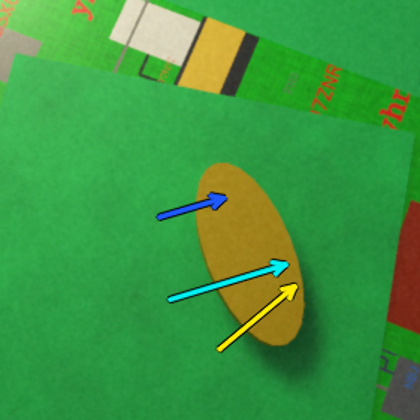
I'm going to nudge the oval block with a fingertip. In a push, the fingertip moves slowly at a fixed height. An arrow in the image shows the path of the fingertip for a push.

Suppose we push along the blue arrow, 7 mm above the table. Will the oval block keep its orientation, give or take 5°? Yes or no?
No
